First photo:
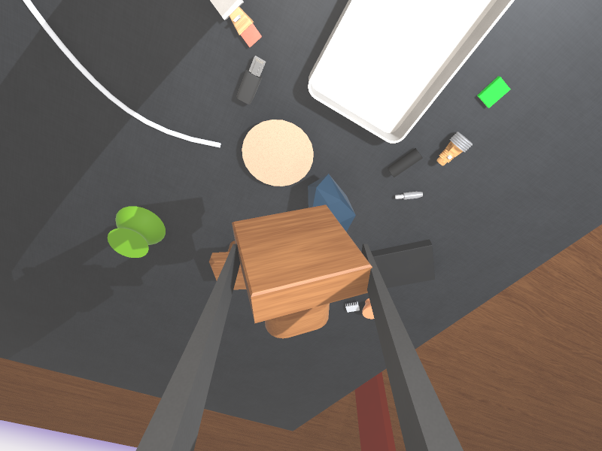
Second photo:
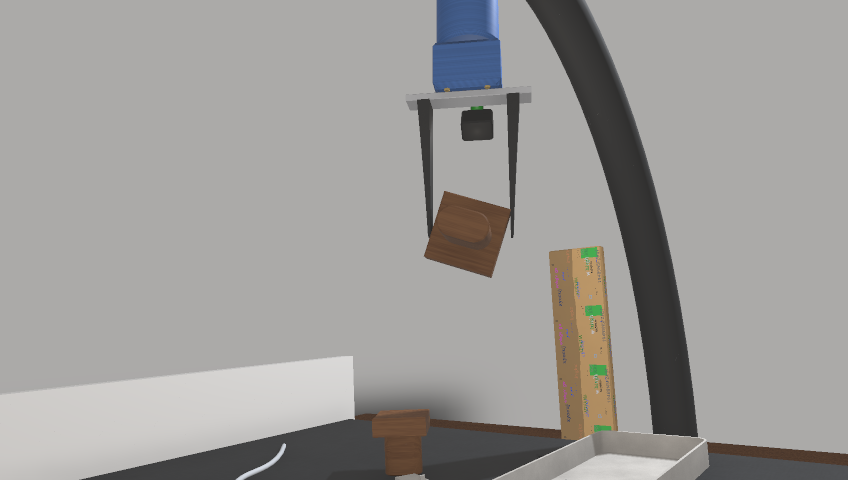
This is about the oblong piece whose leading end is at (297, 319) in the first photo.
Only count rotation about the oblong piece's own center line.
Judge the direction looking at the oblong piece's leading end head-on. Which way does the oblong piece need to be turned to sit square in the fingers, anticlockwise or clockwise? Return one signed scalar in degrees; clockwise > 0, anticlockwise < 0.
-18

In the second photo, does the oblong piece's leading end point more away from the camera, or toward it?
Toward

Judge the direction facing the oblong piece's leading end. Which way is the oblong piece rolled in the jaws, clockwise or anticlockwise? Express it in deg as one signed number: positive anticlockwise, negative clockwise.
-18

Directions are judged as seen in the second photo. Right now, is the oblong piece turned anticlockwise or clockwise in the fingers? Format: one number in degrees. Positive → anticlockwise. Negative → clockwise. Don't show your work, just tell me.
-18
